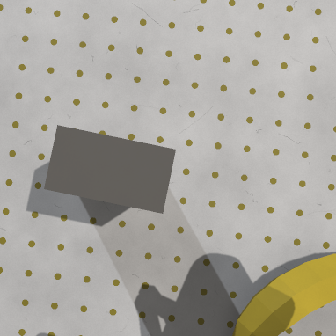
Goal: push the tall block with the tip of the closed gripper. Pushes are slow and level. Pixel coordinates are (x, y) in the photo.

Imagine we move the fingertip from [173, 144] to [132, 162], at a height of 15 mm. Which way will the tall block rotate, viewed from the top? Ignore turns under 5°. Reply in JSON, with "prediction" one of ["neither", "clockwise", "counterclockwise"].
{"prediction": "clockwise"}
